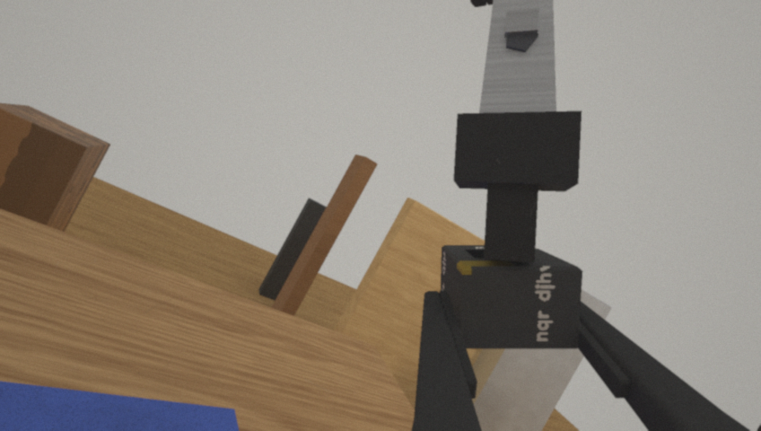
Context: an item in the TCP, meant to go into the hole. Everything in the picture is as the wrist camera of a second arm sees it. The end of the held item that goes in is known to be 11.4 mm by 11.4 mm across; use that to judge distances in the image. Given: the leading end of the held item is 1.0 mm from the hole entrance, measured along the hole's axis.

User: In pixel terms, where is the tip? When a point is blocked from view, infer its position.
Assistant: [507, 259]
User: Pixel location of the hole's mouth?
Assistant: [490, 253]
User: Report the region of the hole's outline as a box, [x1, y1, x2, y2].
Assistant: [464, 249, 519, 258]
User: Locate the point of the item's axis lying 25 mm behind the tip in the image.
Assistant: [513, 159]
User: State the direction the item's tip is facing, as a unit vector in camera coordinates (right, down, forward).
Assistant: [-0.06, 1.00, -0.03]
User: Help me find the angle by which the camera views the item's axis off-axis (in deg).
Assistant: 87
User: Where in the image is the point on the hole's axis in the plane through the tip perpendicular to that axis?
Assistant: [490, 250]
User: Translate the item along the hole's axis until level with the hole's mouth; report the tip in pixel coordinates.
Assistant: [507, 263]
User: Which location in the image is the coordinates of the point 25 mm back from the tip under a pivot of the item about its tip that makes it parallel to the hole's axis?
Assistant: [512, 157]
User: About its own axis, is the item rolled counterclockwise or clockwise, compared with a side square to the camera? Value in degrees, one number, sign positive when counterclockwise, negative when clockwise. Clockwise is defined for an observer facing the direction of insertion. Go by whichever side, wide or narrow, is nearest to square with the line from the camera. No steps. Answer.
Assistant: 2
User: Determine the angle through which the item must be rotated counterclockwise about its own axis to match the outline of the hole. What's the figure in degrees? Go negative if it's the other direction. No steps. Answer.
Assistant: 17
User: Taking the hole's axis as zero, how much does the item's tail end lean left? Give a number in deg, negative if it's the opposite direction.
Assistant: -1
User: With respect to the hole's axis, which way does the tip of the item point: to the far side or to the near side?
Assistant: near side
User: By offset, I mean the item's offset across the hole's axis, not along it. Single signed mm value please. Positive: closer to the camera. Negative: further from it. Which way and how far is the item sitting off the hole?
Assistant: 11.0
